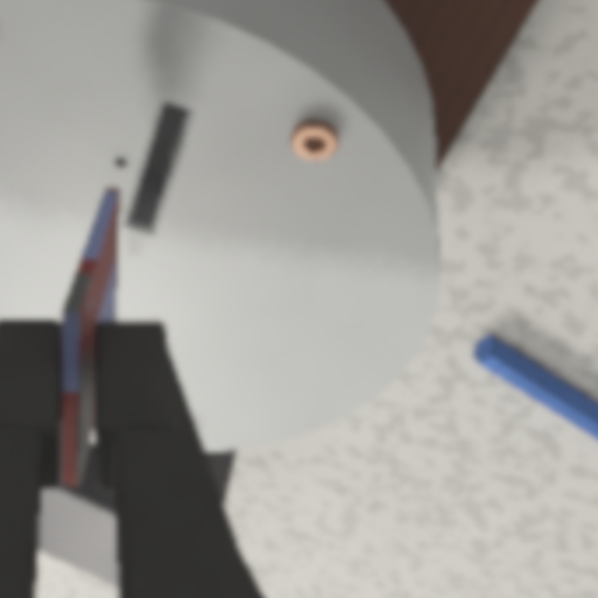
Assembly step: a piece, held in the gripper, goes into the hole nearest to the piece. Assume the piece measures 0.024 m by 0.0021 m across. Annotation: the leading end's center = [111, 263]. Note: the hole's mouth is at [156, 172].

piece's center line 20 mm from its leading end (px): [88, 342]
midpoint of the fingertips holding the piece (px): [78, 346]
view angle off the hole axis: 44°
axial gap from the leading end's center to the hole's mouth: 14.4 mm
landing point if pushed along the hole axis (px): [130, 193]
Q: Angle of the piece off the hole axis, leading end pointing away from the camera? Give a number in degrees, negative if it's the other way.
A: 19
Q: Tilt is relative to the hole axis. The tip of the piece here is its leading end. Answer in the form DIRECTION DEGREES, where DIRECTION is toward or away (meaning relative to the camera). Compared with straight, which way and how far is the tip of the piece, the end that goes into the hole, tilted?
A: away 19
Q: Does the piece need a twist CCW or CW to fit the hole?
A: It needs a 13° twist CW.
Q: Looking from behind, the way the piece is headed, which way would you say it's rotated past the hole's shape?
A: Counterclockwise.
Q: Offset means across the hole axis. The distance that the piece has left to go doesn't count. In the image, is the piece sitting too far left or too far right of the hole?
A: Left
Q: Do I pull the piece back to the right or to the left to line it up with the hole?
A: right
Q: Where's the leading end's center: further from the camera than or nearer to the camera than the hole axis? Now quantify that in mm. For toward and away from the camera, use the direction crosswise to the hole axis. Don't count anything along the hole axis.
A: further, 5.7 mm
